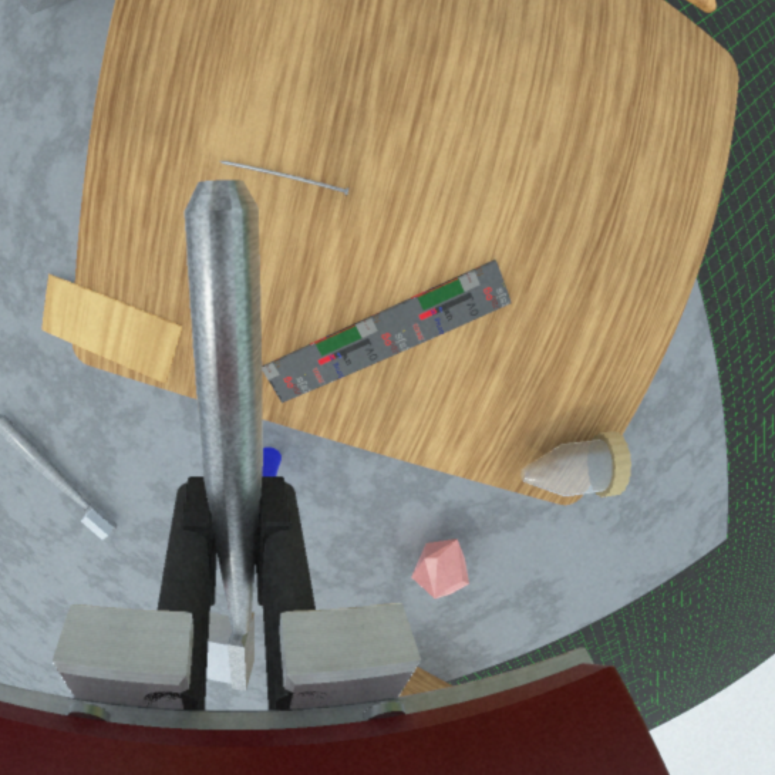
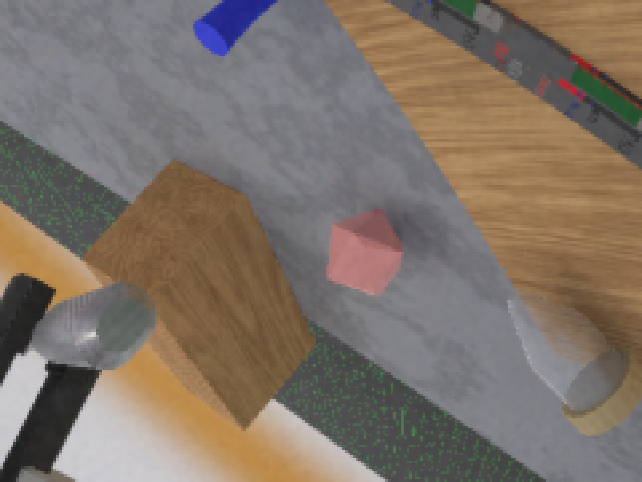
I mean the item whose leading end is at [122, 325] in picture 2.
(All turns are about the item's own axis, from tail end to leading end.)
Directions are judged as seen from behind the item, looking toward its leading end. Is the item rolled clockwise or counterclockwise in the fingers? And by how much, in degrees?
14 degrees counterclockwise
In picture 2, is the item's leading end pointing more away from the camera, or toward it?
Toward
